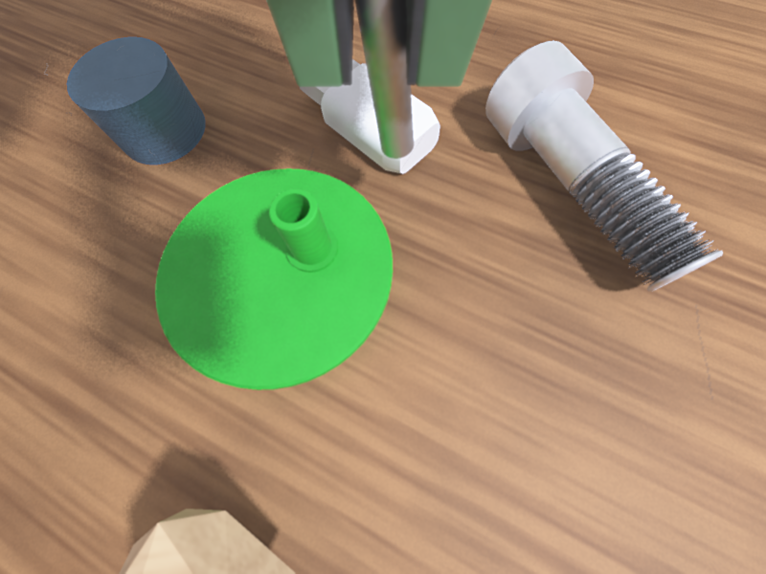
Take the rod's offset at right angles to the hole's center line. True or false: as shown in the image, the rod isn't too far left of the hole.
True

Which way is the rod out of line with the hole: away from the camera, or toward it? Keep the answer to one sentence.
It is out of line away from the camera.

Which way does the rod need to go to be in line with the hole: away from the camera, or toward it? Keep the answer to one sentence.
It needs to go toward the camera.

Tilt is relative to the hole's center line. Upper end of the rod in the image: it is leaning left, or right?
left

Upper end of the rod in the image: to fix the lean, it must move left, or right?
right

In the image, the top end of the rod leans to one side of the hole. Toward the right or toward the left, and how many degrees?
Toward the left, 4.3°
